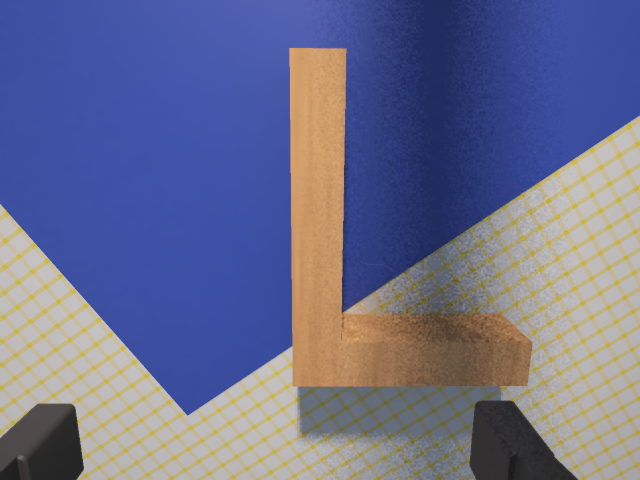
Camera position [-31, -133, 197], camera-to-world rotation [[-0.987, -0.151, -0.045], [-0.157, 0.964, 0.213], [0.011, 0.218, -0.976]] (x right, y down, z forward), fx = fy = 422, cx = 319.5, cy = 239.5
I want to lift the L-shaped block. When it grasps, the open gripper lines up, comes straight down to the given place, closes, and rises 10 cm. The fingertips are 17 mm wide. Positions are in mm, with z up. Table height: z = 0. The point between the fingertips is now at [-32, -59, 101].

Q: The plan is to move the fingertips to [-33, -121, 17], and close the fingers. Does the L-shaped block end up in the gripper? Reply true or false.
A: true
